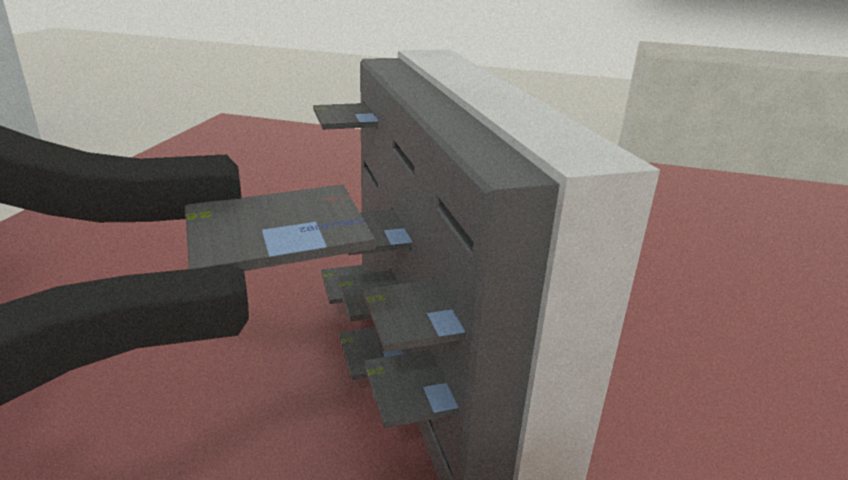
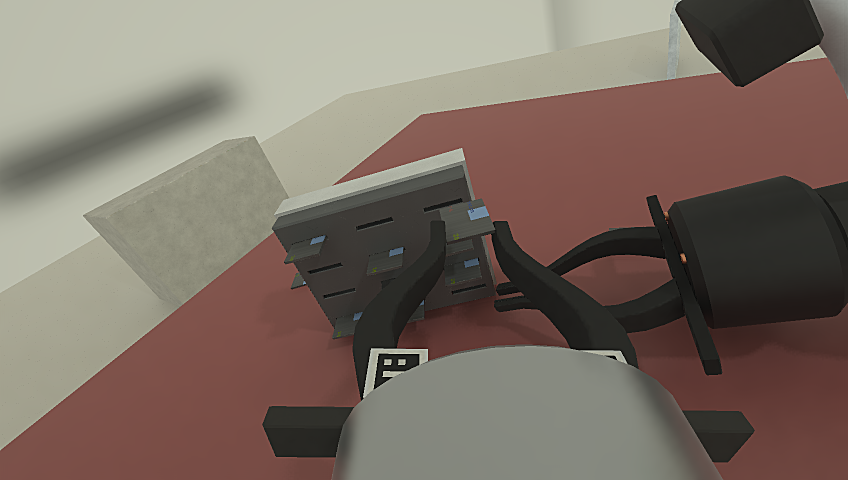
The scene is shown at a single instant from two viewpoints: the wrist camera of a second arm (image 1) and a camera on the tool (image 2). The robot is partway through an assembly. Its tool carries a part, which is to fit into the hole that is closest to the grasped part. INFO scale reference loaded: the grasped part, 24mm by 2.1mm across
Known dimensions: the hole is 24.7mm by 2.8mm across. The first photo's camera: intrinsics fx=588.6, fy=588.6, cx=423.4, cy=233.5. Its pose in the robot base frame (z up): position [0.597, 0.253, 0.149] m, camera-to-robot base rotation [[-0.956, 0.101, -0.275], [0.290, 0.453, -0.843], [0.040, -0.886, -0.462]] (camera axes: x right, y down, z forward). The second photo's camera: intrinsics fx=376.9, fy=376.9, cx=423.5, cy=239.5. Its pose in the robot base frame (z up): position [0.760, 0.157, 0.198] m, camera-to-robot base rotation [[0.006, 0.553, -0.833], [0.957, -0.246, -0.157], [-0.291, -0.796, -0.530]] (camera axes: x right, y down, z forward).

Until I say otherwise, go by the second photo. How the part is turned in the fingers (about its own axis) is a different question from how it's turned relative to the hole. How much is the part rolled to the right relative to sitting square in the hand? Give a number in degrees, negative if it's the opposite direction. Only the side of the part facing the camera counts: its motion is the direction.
-14

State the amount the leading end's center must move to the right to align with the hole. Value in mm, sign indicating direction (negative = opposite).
-10.3

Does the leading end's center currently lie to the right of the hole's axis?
yes
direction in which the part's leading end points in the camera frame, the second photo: [-0.08, -0.56, 0.83]
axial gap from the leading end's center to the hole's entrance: 24.9 mm
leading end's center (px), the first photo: (358, 213)
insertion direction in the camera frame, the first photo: [0.96, -0.10, 0.28]

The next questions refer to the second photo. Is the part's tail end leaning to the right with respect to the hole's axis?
yes

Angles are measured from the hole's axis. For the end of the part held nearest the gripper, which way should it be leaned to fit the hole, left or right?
left
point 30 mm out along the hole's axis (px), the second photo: (445, 231)
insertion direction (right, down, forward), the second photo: [-0.01, -0.55, 0.83]

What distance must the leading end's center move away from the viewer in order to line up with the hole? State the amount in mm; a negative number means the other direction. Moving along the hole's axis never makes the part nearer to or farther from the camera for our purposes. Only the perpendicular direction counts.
12.2

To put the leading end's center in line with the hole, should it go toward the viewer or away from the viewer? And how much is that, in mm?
12.2 mm away
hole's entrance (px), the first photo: (453, 223)
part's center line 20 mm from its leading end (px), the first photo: (255, 229)
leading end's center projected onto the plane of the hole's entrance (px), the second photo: (457, 185)
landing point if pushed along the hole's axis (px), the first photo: (475, 203)
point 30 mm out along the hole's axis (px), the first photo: (325, 236)
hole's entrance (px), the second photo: (442, 205)
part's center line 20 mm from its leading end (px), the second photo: (466, 224)
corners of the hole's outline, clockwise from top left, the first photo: (437, 197), (472, 243), (471, 254), (436, 207)
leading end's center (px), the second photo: (460, 205)
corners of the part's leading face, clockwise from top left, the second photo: (439, 209), (481, 198), (482, 201), (439, 212)

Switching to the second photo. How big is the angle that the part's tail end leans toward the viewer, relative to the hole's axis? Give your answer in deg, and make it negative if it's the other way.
-1
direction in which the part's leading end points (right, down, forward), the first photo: [0.94, -0.16, 0.32]

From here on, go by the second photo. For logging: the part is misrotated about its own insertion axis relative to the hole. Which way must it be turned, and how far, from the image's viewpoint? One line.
counterclockwise 3 degrees

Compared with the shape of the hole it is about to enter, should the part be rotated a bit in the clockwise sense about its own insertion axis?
No

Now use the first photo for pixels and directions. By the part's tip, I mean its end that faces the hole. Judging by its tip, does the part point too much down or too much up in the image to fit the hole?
up

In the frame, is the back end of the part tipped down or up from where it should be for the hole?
down

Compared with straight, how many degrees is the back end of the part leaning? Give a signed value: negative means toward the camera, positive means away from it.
-3°

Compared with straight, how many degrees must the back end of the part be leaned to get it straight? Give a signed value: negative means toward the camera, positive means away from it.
+3°
